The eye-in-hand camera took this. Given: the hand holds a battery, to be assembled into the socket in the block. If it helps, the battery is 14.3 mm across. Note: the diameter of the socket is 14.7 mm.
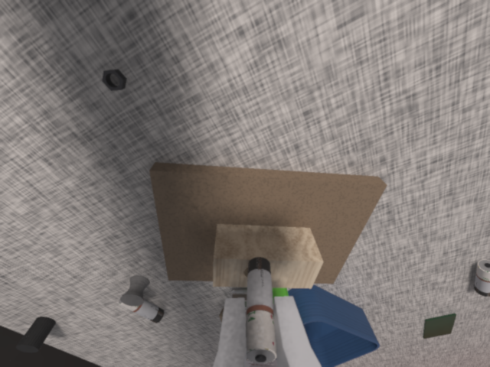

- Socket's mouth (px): (254, 273)
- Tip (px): (259, 264)
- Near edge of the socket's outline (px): (253, 266)
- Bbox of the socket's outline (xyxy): [243, 266, 265, 279]
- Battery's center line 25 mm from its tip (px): (259, 301)
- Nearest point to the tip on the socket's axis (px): (254, 275)
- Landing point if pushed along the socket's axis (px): (258, 261)
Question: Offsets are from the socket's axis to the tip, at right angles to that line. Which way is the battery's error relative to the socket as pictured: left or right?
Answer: Right
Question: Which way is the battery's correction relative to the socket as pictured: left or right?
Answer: Left
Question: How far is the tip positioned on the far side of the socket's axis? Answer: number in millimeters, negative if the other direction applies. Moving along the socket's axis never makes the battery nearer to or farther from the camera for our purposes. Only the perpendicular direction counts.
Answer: -12
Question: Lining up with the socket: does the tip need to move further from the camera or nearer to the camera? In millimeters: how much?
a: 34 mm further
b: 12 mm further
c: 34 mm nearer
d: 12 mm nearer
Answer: b
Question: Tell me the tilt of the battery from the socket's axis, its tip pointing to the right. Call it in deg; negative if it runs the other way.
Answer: +4
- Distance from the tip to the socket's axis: 12 mm
